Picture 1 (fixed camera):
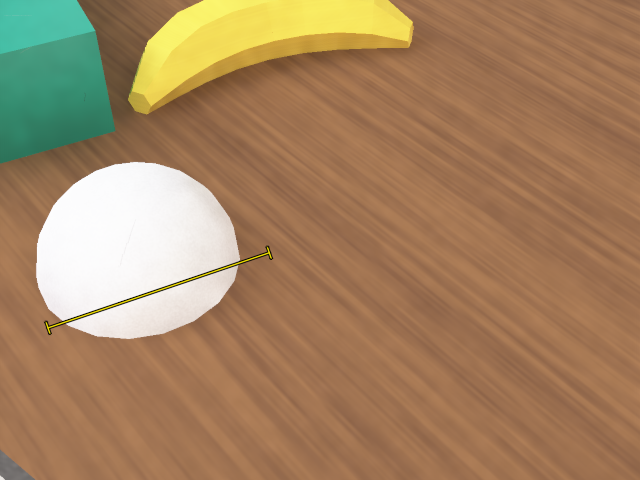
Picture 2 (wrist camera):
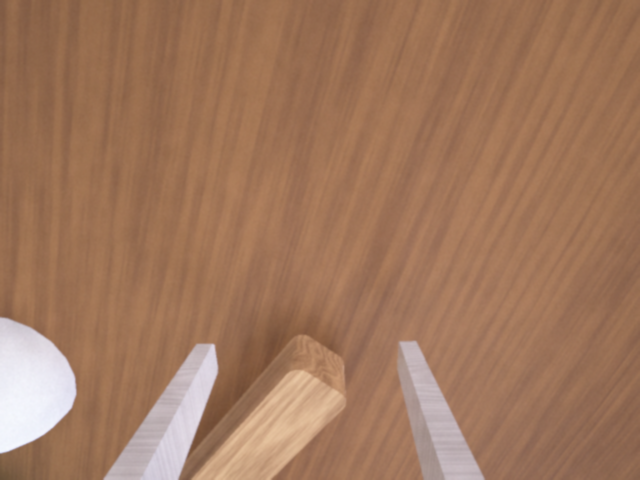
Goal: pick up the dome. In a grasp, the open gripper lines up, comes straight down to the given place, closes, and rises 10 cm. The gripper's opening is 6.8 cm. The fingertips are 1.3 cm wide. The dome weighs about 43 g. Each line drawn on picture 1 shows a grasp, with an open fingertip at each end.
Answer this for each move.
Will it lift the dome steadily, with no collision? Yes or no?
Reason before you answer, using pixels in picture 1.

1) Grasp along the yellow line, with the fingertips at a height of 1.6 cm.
Open fingertips: [48, 327] and [269, 252]
Way in: clear.
The fingers overlap it by 0.7 cm from their tips.
They meet a corner or a slope.
That's too steep for friction to hold.
Answer: No
